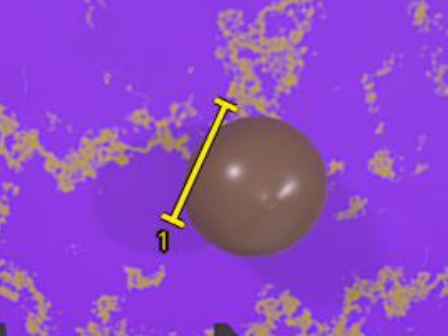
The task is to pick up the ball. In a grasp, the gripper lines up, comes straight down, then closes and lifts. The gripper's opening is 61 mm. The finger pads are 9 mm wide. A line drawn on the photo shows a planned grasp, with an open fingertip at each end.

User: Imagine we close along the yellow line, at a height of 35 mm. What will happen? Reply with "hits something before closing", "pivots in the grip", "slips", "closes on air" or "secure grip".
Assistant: slips
